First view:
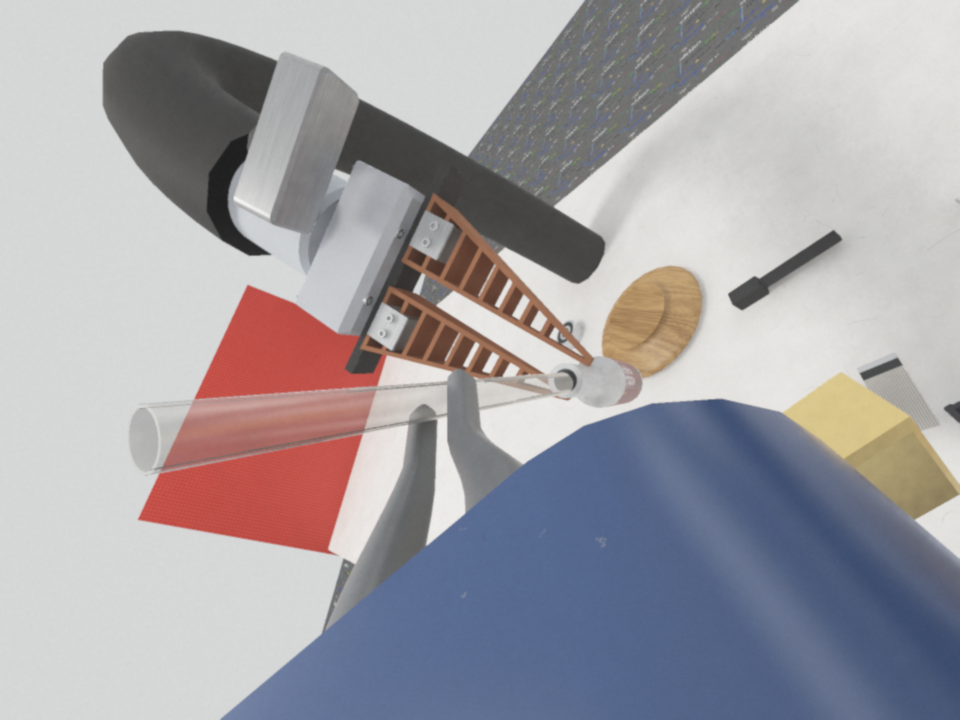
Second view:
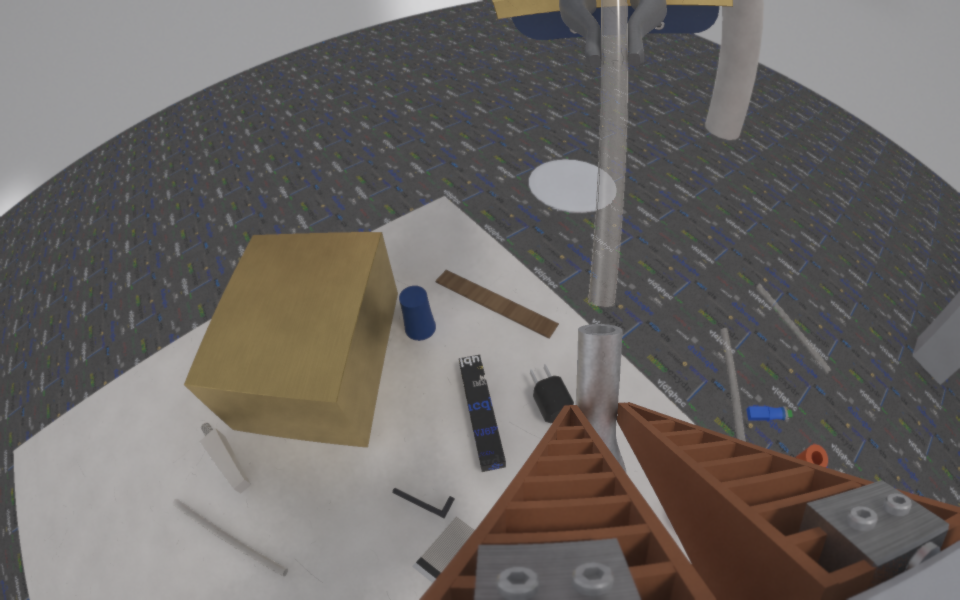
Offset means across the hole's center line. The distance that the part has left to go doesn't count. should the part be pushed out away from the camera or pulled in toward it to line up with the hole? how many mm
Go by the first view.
pushed out away from the camera, 1.1 mm
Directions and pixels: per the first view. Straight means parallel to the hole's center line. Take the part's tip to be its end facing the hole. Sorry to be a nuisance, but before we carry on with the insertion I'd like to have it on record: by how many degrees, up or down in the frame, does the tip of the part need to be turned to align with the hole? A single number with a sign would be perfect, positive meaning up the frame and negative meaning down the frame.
-3.2°
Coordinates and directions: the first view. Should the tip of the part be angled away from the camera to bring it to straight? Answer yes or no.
yes
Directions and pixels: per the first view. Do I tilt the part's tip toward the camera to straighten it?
No.
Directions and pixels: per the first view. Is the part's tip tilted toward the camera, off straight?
Yes.
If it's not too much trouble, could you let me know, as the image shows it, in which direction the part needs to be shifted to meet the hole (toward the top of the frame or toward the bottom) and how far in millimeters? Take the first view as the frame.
Toward the top of the frame, 1.1 mm
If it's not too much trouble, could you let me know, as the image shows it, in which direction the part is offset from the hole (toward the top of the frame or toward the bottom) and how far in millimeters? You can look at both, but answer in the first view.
Toward the bottom of the frame, 1.1 mm
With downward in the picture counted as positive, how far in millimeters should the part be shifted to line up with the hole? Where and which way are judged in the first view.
-1.1 mm
